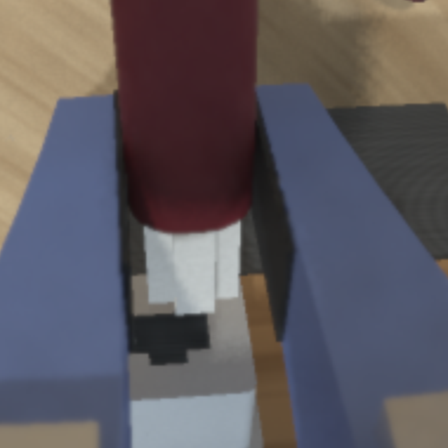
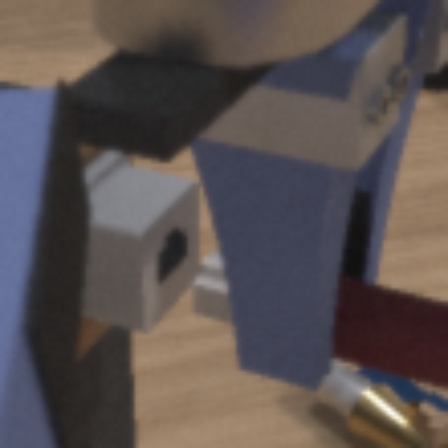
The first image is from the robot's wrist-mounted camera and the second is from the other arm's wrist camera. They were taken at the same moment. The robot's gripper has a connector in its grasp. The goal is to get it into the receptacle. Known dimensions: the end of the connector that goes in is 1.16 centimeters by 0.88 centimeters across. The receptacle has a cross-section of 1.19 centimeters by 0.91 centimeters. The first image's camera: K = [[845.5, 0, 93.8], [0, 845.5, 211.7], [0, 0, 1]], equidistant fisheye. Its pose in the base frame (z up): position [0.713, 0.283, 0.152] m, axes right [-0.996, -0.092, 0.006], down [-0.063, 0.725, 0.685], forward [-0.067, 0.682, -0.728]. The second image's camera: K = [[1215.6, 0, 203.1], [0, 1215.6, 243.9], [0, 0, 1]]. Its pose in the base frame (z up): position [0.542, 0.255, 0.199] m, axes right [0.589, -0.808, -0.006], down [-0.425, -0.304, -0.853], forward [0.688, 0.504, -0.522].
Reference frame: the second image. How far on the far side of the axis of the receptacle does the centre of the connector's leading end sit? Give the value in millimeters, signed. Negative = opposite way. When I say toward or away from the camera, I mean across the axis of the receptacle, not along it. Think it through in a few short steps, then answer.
The second image: tip at (205, 282), receptacle at (172, 256)
The first image: tip at (191, 283), receptacle at (166, 332)
Let g be the gap along the axis, d the offset away from the second image's camera, and s the offset downward in the second image
s ≈ 3.1 mm
In the second image it looks 7.1 mm out along the axis: 0.92 g + 0.39 d = 7.1
In the first image it looks 3.6 mm across the axis (right is positive): -0.83 d + 0.56 s = 3.6
Solving: g = 8.7 mm, d = -2.2 mm
Final answer: -2.2
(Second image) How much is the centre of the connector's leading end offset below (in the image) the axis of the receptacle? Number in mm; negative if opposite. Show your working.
Tip at (205, 282), receptacle at (172, 256)
Gap along the axis ≈ 8.7 mm
Pushed straight in, it lands at (163, 271)
Its miss has a component of 16.5 px down in the image
Scale that way ≈ 5.37 px/mm
Offset = 16.5 / 5.37 = 3.1 mm
Final answer: 3.1
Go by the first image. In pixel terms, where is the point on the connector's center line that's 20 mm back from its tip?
(189, 168)
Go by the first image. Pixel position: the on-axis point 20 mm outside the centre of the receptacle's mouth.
(162, 231)
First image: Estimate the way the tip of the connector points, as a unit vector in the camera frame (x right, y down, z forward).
[0.09, 0.73, 0.68]
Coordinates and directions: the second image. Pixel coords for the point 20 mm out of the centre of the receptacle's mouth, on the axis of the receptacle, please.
(270, 281)
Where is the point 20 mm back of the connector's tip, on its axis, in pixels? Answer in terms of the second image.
(308, 309)
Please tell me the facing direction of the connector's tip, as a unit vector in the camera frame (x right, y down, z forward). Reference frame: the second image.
[-0.90, -0.23, 0.37]
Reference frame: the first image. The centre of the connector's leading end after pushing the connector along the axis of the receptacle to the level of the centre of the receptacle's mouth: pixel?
(191, 324)
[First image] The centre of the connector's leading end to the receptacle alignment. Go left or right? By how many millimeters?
3.6 mm left
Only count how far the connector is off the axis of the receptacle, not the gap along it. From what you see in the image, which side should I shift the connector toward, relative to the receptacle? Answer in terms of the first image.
The left
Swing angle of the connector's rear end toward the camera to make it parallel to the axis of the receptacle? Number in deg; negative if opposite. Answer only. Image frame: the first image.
0
